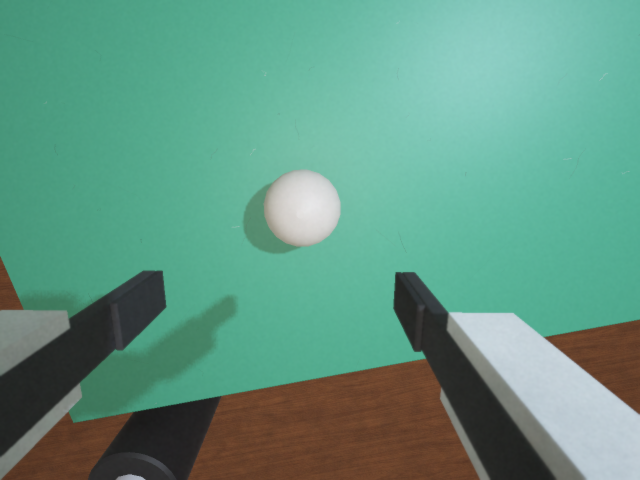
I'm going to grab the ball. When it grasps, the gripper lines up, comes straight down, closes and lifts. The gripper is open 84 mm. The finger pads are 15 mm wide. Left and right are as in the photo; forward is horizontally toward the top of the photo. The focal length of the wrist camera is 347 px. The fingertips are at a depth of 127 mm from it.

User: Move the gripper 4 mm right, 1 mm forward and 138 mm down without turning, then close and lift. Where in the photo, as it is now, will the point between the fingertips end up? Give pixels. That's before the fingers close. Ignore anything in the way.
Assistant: (304, 220)

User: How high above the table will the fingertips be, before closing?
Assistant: 34 mm

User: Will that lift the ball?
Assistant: Yes.

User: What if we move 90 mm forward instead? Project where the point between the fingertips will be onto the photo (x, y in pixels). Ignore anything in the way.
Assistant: (271, 13)

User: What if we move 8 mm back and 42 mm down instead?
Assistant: (289, 273)

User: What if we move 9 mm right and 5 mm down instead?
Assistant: (305, 284)

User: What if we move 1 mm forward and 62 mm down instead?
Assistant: (292, 245)

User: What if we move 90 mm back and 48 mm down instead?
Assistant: (293, 409)

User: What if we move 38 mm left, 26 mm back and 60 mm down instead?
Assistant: (224, 293)

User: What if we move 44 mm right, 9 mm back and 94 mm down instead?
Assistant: (365, 247)

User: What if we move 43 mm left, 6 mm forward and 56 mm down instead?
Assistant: (208, 239)
